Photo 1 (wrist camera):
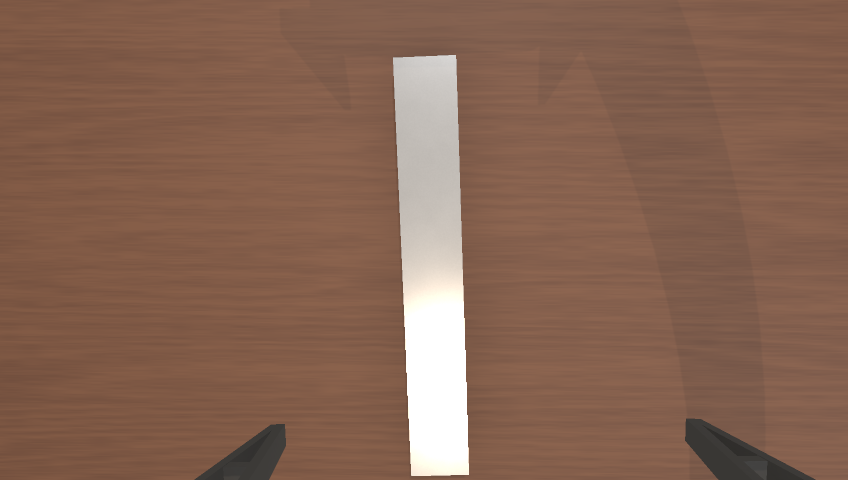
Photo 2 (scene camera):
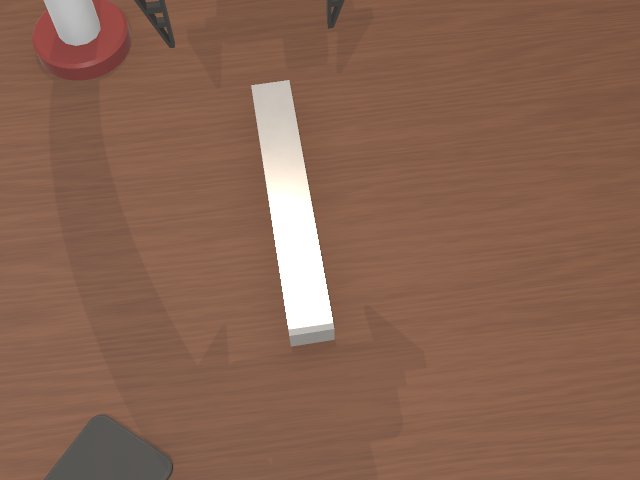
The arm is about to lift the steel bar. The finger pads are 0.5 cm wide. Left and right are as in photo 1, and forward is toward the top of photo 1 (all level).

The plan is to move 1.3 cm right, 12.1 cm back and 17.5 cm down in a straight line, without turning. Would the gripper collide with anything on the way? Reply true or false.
false
